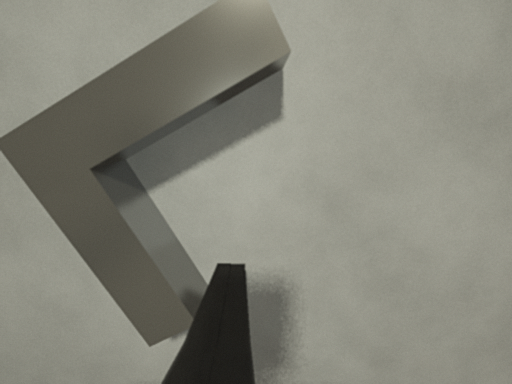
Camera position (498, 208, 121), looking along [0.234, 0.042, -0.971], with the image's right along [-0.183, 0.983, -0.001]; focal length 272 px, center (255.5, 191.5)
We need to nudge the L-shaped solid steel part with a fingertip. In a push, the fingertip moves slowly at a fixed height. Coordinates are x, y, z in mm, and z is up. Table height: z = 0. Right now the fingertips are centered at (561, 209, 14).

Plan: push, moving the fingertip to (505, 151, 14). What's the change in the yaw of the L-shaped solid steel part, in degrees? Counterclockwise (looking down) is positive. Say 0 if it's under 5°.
0

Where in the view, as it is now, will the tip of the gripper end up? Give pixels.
(105, 114)

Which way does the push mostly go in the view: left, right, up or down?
up

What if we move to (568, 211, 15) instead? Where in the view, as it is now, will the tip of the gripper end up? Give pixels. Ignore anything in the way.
(233, 285)

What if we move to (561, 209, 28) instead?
(228, 290)
